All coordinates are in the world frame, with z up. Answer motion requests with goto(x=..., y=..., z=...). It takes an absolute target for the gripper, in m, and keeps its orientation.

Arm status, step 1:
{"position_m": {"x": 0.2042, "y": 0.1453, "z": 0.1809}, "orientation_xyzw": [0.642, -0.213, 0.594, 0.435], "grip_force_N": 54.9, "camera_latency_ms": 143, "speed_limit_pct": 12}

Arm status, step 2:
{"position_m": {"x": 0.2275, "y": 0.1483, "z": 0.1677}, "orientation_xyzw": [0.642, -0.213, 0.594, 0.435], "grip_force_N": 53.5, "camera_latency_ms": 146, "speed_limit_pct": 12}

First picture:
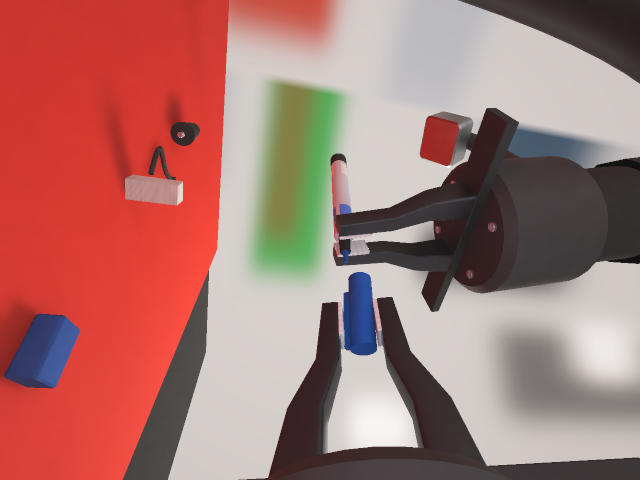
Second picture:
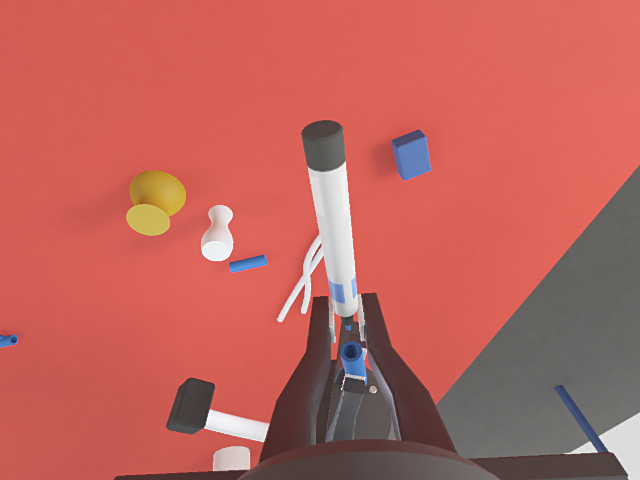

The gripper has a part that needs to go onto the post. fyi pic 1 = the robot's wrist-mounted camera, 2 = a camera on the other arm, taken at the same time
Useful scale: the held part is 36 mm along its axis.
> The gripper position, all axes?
{"x": 0.2275, "y": 0.1483, "z": 0.1677}
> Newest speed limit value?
12%
